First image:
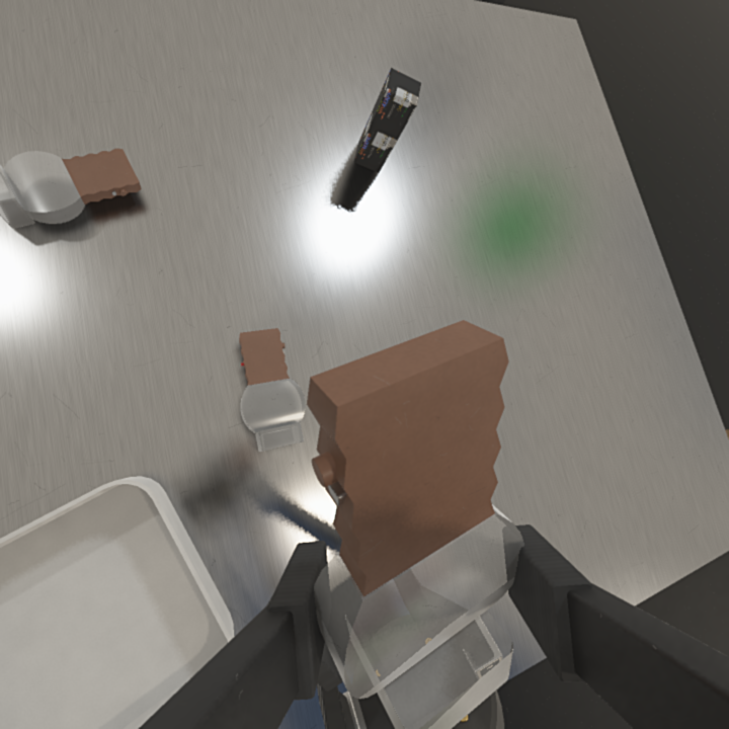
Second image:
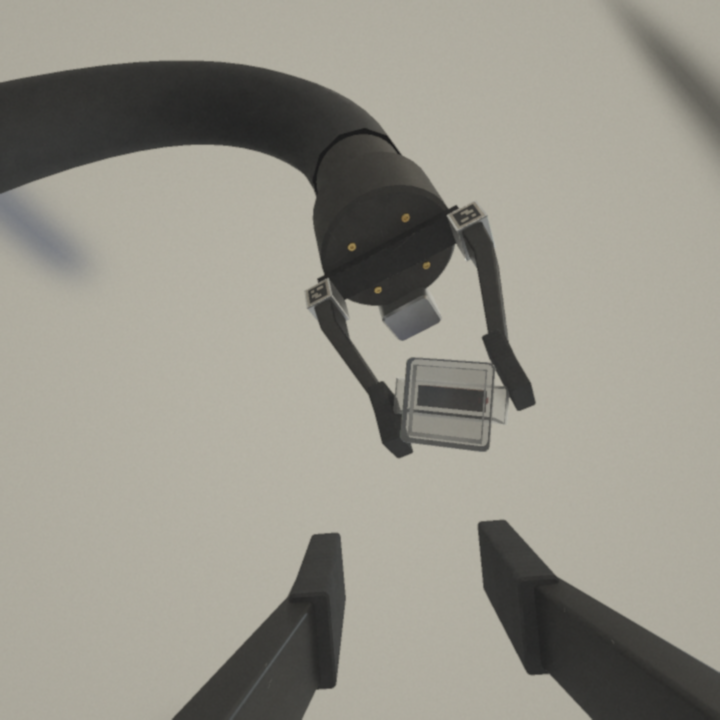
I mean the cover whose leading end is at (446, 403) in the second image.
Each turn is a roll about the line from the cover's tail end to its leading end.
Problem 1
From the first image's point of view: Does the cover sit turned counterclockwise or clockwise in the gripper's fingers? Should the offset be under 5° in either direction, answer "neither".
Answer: Counterclockwise

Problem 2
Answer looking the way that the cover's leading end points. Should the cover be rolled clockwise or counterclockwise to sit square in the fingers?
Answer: Clockwise

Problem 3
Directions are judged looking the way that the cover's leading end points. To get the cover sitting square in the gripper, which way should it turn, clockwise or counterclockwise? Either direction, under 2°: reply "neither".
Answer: Clockwise
